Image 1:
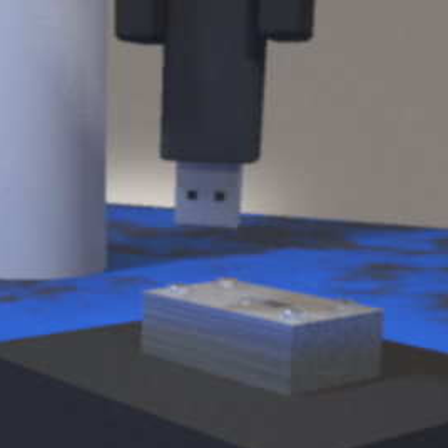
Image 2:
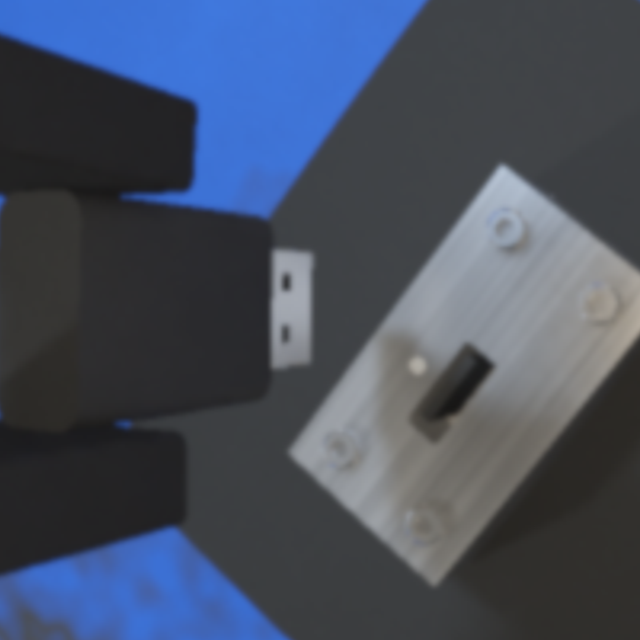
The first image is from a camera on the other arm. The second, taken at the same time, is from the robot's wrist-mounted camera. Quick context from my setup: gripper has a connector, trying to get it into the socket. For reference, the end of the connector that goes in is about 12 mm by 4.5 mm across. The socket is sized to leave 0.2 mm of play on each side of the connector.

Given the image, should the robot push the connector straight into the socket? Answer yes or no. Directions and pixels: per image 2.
No. Twist the connector 37.1 deg clockwise, as seen from its back end. Shift the connector 1.06 cm toward the bottom of the picture and 1.18 cm nearer to the camera. Then guide it straight in.
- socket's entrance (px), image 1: [264, 302]
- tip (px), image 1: [206, 224]
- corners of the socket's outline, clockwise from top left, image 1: [234, 298], [251, 296], [294, 305], [277, 308]
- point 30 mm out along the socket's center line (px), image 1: [270, 150]
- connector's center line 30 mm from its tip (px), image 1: [214, 60]
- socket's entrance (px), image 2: [451, 393]
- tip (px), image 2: [293, 307]
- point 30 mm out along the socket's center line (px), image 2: [346, 411]
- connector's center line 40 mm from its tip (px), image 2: [47, 310]
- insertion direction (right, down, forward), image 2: [0.27, 0.01, 0.96]
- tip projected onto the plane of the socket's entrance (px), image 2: [355, 309]
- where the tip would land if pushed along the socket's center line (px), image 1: [204, 311]
